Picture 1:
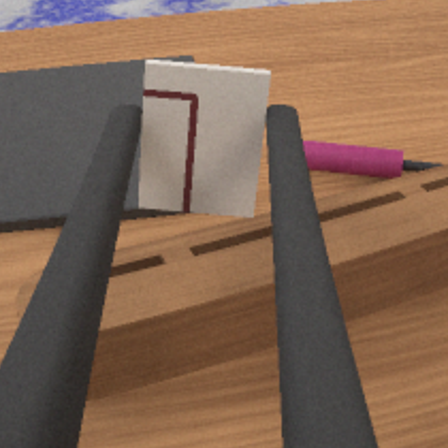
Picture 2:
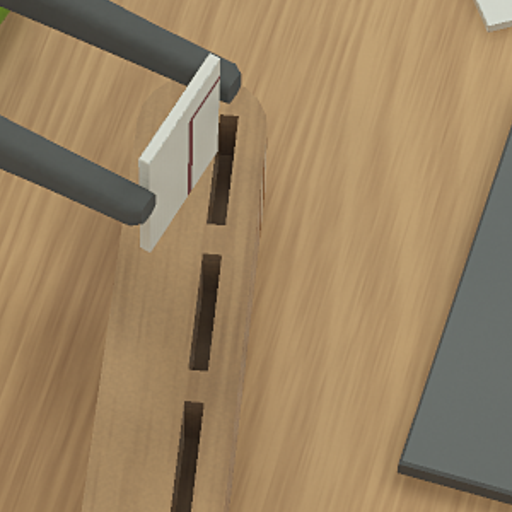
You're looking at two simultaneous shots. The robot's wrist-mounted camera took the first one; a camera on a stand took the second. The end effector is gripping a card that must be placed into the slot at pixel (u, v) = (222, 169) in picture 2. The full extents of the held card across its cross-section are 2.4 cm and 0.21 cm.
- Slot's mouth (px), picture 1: (109, 272)
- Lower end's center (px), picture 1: (195, 211)
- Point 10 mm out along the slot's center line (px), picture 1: (104, 235)
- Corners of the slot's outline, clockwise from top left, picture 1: (51, 281), (161, 254), (166, 263), (55, 291)
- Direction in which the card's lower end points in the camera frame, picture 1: [-0.10, 0.91, 0.40]
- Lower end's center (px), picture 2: (179, 199)
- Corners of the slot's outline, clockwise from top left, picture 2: (219, 114), (238, 116), (225, 225), (206, 224)
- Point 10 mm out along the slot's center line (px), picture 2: (223, 137)
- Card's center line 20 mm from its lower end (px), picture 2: (179, 143)
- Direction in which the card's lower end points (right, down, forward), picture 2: [-0.01, 0.37, 0.93]
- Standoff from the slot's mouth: 15 mm
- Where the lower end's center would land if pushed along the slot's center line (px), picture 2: (179, 247)
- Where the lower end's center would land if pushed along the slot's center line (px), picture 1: (198, 268)

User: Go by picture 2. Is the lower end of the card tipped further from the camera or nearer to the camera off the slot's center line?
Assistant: Further

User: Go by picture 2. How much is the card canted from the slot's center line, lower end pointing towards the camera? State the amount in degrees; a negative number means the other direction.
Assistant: -7

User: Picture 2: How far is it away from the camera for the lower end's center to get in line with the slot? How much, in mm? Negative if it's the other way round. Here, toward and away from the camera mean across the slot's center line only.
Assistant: 18

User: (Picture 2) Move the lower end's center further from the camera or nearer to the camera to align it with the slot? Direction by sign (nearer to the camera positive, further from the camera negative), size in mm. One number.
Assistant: -18

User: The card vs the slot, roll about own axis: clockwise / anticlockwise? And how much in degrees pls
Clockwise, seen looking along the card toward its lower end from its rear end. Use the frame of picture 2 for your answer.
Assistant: 24° clockwise
